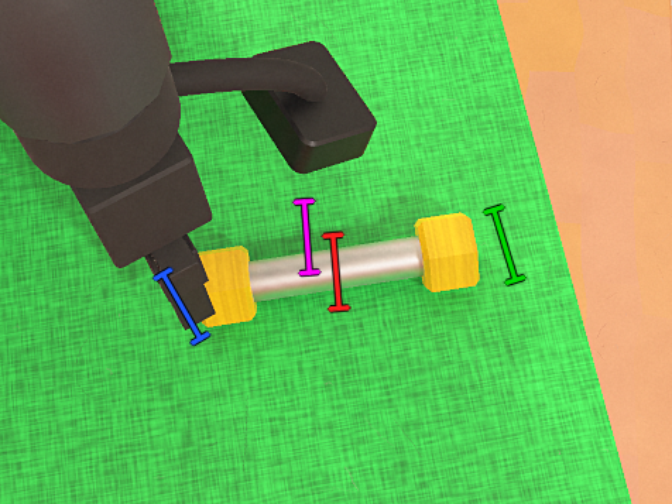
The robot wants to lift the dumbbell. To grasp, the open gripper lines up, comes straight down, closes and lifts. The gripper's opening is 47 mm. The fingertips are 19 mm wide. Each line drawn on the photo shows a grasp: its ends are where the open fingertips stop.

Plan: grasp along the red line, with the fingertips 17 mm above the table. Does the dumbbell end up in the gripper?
Yes.
